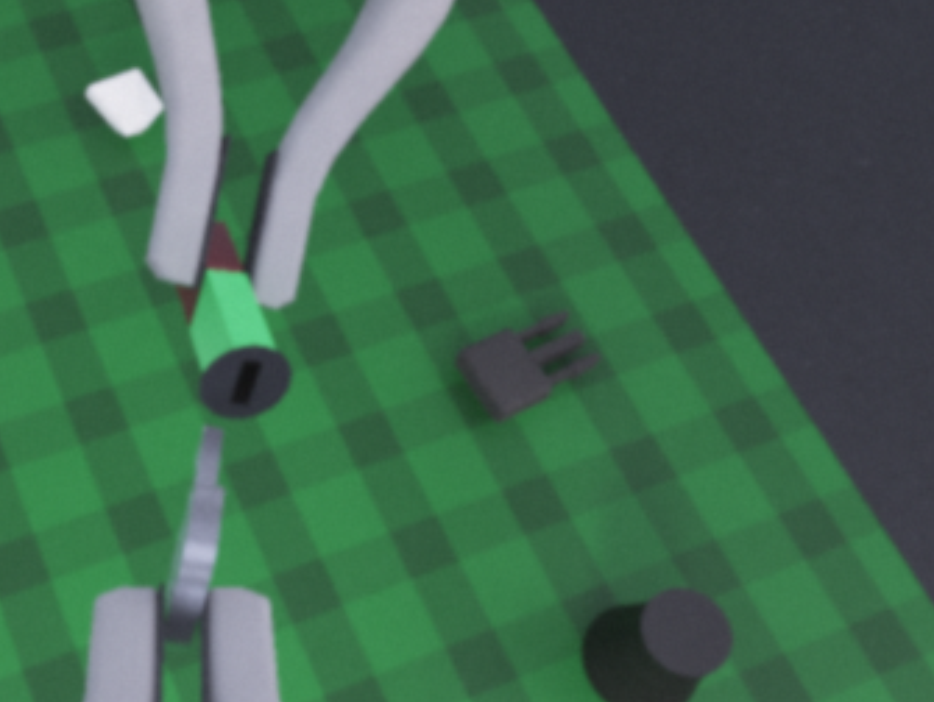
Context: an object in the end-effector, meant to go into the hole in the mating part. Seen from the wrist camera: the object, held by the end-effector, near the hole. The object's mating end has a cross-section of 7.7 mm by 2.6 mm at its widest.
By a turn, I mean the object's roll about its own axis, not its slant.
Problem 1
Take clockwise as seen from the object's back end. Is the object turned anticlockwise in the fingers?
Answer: No
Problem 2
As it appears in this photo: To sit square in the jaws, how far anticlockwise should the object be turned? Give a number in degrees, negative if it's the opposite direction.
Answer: +11
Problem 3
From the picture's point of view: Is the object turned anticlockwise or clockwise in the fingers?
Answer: Clockwise
